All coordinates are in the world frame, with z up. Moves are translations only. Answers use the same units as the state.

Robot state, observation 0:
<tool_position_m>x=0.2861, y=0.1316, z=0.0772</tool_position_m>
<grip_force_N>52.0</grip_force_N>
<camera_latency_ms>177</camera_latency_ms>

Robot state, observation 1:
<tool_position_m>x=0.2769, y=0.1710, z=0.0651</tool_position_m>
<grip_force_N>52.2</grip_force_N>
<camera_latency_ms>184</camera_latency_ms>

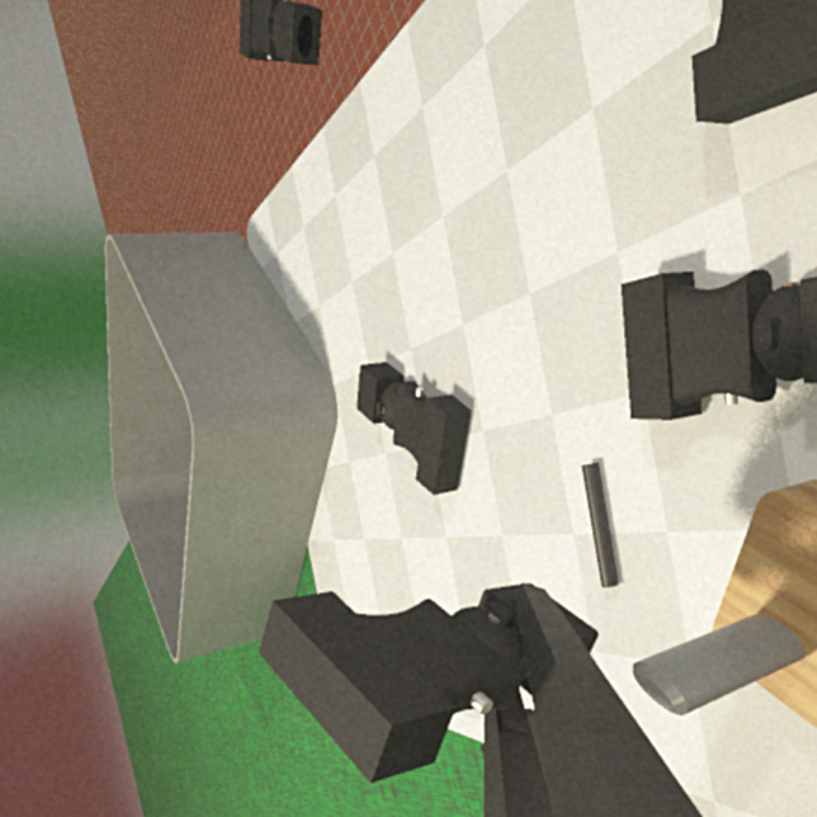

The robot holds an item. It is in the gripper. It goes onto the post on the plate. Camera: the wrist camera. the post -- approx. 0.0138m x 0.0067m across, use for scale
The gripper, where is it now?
x=0.2769, y=0.1710, z=0.0651
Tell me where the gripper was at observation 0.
x=0.2861, y=0.1316, z=0.0772
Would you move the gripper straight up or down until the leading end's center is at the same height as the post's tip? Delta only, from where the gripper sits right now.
x=0.0000, y=0.0000, z=-0.0032
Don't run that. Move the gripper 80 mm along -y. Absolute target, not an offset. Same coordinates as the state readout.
x=0.2769, y=0.0910, z=0.0651
